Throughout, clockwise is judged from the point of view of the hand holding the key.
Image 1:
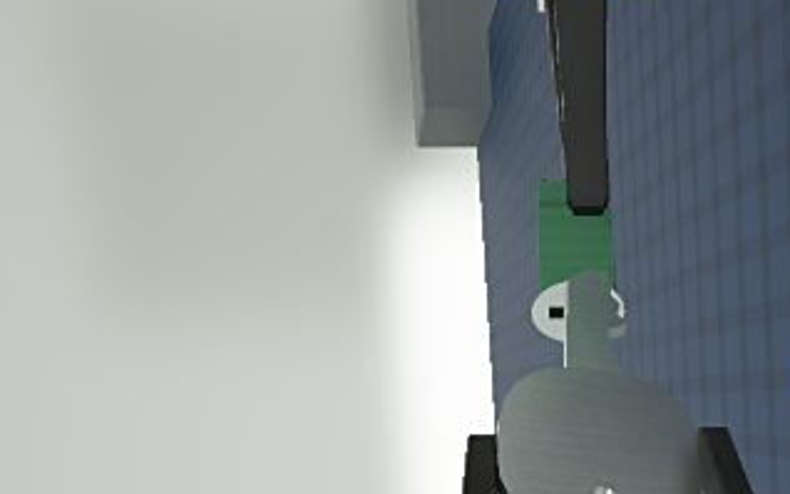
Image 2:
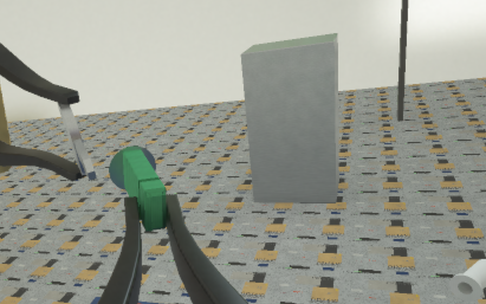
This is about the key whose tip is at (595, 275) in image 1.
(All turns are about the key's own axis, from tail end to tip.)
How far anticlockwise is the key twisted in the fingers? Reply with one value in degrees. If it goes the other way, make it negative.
-11
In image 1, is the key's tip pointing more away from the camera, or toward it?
away
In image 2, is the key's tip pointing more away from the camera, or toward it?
toward
